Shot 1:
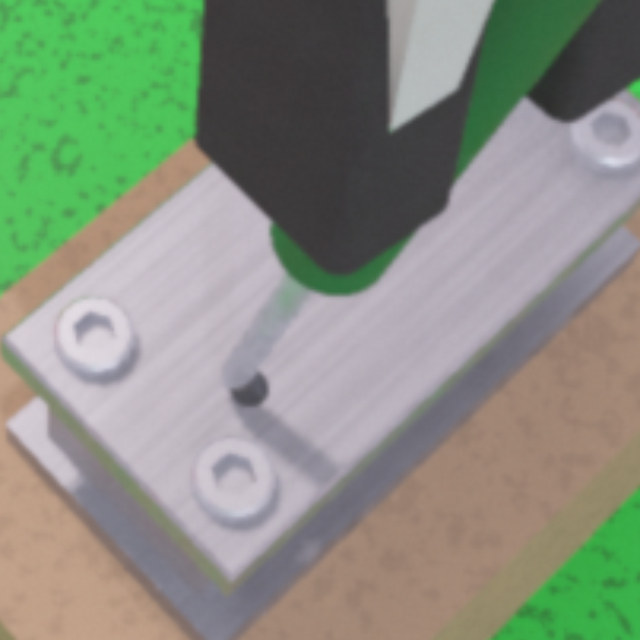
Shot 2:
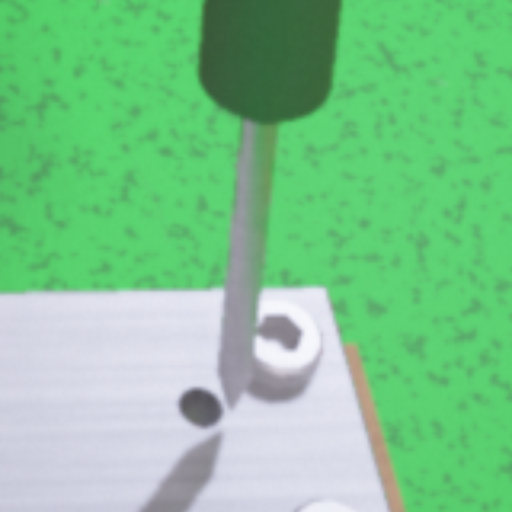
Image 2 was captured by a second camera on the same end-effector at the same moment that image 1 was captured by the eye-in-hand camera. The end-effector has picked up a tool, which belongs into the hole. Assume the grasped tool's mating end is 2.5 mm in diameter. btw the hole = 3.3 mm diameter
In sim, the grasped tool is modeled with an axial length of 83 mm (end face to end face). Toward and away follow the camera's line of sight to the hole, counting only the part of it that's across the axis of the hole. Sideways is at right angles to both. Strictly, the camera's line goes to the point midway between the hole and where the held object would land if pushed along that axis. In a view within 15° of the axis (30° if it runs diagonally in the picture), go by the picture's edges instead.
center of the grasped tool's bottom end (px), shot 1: [226, 386]
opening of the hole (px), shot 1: [249, 387]
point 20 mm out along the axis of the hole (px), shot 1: [268, 287]
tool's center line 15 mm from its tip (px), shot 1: [272, 321]
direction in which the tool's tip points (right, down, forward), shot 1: [-0.16, 0.51, 0.85]
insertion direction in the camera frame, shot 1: [0.01, 0.55, 0.84]
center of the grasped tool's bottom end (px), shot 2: [231, 409]
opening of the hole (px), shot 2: [200, 407]
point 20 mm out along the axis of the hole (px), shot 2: [257, 235]
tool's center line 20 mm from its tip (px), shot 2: [251, 203]
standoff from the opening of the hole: 1.3 mm
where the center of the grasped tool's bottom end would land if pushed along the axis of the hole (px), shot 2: [227, 419]
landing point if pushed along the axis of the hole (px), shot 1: [225, 392]
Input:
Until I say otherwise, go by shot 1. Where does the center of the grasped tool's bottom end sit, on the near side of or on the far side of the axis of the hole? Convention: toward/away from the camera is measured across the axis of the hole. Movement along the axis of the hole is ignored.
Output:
near side
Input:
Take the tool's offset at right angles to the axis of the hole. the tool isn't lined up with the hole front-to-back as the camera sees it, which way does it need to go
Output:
back, away from the camera
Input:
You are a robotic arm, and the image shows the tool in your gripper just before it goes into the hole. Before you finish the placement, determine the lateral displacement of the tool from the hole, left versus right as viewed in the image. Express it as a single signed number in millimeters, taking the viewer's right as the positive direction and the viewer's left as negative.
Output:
-1.9 mm
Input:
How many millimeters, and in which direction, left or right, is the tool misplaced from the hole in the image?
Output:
1.9 mm, left
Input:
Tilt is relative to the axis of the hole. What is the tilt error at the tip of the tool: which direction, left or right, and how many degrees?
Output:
Left, 9.9°
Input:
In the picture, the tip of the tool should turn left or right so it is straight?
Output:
right
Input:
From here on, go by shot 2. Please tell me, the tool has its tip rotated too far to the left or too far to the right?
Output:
Too far to the right.
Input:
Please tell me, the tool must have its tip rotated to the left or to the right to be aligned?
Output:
To the left.
